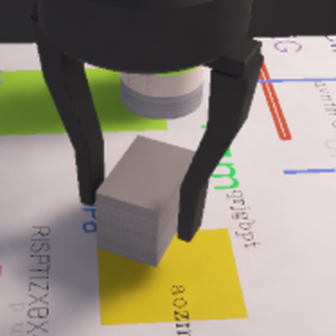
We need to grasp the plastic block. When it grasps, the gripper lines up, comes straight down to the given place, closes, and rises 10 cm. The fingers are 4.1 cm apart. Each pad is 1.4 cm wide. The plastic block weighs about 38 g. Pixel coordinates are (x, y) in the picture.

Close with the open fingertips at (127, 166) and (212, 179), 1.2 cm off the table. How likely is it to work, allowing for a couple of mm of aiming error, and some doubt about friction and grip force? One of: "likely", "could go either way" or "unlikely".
could go either way
